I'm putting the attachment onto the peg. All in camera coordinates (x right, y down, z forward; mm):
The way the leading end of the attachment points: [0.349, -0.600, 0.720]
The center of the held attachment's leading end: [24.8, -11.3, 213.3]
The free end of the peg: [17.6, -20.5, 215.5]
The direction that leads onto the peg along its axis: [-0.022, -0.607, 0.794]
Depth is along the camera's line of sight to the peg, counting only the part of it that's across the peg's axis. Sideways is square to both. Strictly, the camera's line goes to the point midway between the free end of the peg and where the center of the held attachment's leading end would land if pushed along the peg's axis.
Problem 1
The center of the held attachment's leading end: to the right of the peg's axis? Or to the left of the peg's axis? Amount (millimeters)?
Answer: Right, 5.7 mm

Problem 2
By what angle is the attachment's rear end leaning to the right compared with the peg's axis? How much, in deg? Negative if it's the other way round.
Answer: -22

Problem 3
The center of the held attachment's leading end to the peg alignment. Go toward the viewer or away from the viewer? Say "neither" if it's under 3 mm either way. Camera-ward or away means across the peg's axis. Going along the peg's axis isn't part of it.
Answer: Toward
